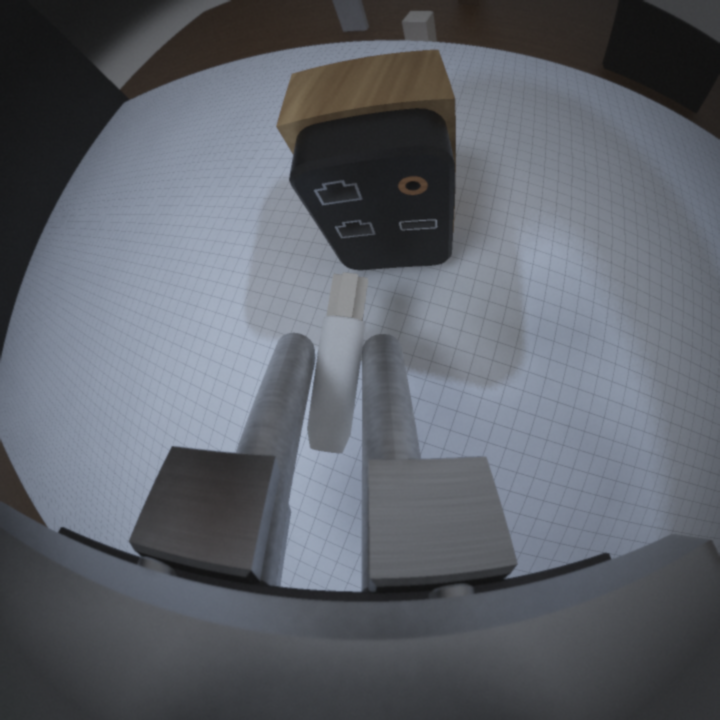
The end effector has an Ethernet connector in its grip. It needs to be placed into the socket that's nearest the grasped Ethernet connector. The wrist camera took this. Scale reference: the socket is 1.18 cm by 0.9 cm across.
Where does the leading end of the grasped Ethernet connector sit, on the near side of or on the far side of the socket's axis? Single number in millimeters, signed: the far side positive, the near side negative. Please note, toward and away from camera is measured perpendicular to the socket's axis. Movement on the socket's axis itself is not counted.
-2.0
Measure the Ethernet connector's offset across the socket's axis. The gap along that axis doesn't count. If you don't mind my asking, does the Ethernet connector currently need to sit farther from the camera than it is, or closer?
farther
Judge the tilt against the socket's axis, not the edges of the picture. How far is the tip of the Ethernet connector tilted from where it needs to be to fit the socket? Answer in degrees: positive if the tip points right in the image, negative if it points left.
+6.7°
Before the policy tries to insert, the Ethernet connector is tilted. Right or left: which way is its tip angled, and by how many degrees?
Right, 6.7 degrees
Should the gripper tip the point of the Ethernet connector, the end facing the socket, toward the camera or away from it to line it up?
Away from it
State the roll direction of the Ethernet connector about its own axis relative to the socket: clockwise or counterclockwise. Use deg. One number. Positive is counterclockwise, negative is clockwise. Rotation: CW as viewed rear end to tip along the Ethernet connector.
-13.4
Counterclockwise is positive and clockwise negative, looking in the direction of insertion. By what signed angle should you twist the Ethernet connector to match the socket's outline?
+13.4°
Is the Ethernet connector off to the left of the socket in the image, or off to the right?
It's off to the left.
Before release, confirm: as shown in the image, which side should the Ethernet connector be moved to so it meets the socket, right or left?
Right
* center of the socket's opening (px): (355, 230)
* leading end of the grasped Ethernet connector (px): (351, 278)
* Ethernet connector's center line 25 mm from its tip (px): (340, 351)
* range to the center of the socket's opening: 12.4 cm
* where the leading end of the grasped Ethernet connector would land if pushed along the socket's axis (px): (352, 227)
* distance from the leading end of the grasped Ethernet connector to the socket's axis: 2.3 mm
